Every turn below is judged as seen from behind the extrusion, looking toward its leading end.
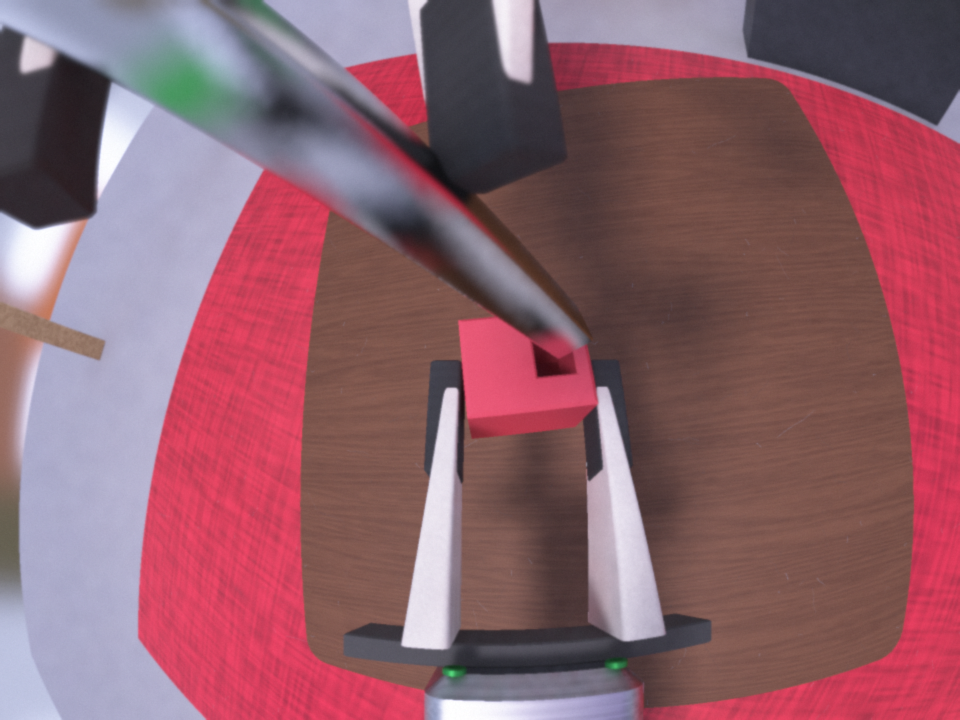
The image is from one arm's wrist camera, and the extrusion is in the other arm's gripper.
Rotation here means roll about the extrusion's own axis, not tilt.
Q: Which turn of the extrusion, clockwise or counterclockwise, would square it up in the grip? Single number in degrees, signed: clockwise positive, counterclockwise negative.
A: -12
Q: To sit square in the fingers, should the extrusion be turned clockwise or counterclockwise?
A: counterclockwise
